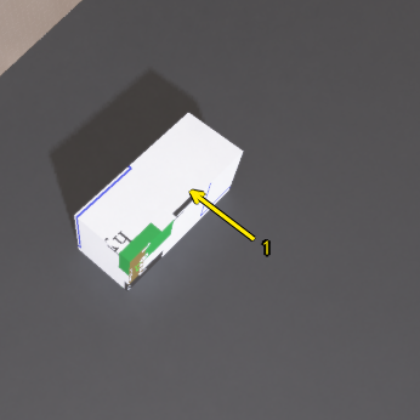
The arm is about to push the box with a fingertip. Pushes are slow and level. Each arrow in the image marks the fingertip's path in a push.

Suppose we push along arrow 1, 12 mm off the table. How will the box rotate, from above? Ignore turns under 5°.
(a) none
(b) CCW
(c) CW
b
